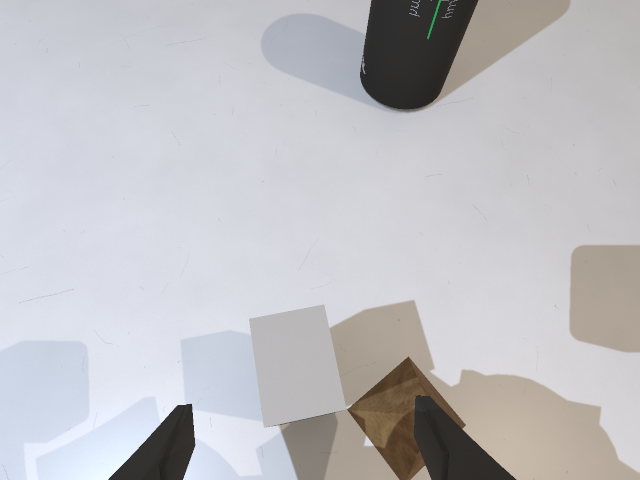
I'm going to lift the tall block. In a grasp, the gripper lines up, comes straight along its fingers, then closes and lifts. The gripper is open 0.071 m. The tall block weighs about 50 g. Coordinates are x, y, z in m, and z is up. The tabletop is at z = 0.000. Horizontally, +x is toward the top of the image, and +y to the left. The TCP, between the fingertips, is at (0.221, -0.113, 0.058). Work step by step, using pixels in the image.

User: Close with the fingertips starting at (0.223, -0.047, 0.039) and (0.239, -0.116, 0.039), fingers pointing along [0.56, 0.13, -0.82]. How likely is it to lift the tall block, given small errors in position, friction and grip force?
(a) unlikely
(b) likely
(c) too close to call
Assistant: Open fingertips: (122, 414) and (314, 369)
Their height above the table: 0.039 m
Way in: a finger hits the tall block at (333, 411).
Answer: a
